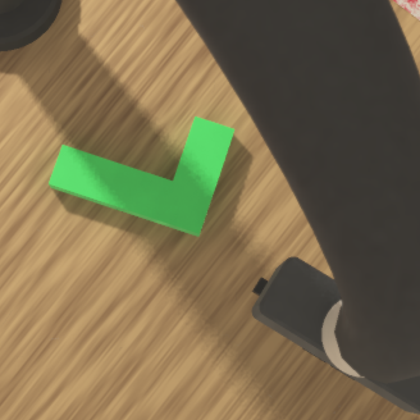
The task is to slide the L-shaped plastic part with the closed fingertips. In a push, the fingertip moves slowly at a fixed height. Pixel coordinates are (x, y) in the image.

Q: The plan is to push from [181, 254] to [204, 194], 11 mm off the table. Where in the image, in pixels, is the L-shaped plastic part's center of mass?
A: [153, 180]

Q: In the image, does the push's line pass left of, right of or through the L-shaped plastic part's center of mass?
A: Right of it

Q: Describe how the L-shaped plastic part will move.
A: It slides, and turns counterclockwise by about 25° (seen from above).
